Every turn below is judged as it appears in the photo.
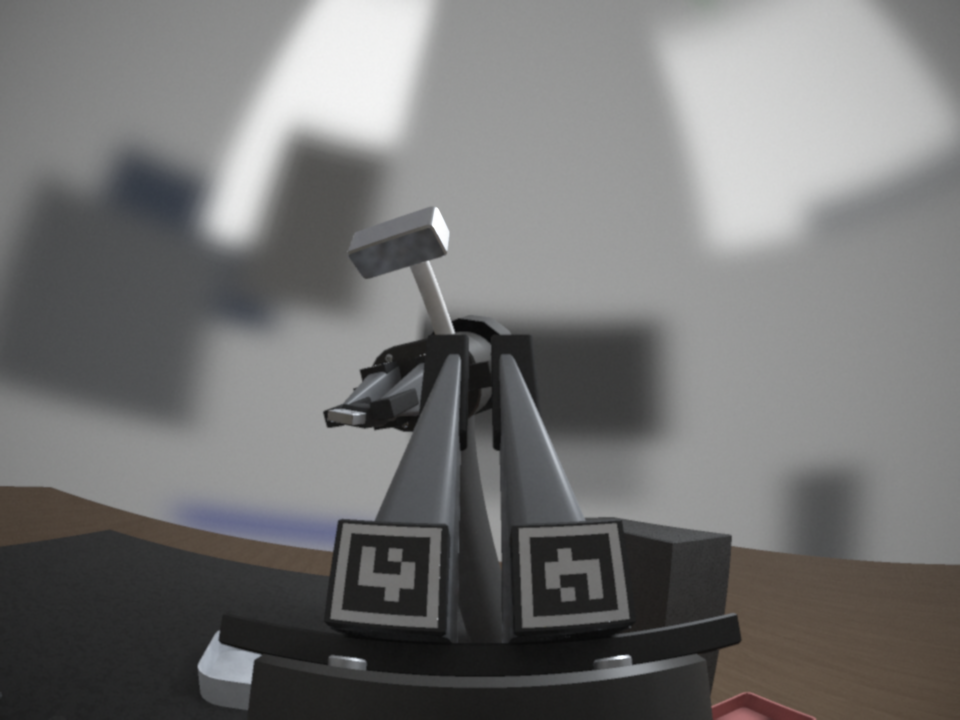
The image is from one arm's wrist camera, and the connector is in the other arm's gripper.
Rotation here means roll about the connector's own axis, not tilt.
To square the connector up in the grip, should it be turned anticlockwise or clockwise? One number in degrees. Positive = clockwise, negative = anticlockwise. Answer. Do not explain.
-17
